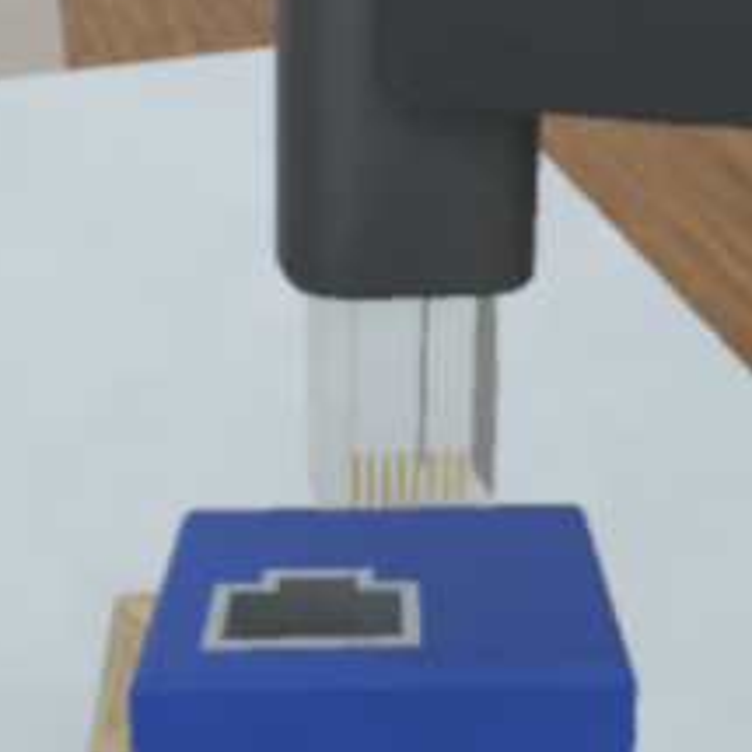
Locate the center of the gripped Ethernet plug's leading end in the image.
(398,492)
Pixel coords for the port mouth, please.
(314,614)
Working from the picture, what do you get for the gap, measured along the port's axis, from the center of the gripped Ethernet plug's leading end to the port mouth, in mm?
9 mm
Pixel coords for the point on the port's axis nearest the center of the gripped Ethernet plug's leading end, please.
(311,490)
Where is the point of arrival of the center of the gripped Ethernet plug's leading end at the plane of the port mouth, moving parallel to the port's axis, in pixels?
(399,616)
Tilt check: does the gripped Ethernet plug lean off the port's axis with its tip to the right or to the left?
left
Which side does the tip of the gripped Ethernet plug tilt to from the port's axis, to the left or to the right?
left
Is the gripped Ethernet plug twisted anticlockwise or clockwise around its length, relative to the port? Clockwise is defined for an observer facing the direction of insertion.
anticlockwise
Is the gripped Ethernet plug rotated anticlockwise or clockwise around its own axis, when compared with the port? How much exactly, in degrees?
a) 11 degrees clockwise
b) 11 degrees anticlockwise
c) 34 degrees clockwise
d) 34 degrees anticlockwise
b
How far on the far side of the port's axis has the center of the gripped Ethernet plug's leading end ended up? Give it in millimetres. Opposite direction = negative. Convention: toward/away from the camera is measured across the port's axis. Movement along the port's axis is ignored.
-1
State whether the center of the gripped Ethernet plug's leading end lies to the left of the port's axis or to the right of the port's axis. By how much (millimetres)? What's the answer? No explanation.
right, 6 mm
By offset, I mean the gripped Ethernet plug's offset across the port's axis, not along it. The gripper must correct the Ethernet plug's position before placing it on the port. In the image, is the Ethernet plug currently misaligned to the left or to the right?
To the right
